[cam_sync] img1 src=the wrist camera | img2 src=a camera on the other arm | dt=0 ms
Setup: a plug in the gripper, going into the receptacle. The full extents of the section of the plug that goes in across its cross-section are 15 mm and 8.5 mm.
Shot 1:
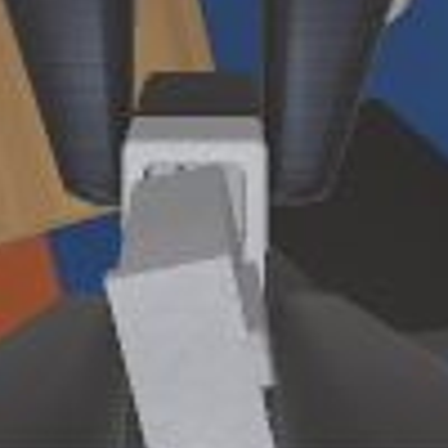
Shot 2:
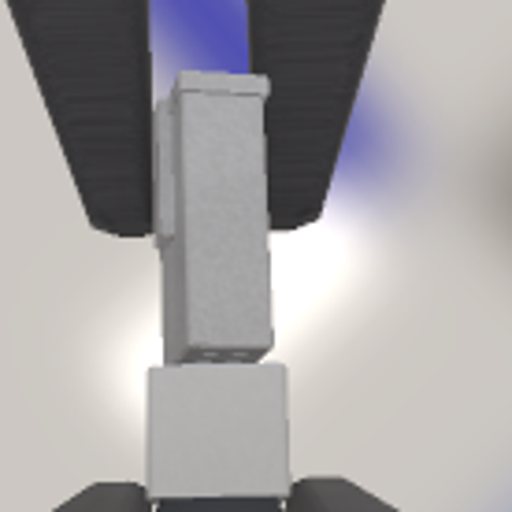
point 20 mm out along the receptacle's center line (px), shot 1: [190, 317]
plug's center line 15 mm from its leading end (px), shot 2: [211, 222]
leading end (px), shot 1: [194, 249]
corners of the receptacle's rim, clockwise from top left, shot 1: [143, 161], [245, 161], [244, 327], [145, 327]
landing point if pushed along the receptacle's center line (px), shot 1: [194, 244]

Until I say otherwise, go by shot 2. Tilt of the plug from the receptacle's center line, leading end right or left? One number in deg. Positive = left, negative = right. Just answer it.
-1
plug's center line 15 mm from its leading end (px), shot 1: [193, 309]
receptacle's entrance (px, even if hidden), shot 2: [216, 379]
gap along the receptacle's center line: 2 mm

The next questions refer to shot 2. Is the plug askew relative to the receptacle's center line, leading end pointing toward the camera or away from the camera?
toward

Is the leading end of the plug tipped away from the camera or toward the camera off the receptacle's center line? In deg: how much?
2° toward

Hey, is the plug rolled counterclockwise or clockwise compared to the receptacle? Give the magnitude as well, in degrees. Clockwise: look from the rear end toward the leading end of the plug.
12° counterclockwise

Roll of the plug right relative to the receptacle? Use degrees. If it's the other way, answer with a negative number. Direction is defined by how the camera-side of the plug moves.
12
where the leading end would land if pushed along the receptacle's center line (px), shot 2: [216, 379]

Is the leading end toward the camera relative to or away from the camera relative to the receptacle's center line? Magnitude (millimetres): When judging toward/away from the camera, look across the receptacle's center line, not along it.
0 mm
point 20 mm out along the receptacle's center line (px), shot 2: [212, 188]
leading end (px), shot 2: [216, 364]
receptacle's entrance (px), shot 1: [194, 245]

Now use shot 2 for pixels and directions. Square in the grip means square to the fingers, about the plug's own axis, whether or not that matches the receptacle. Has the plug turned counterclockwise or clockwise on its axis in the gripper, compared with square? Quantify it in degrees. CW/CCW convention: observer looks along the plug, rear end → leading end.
12° counterclockwise
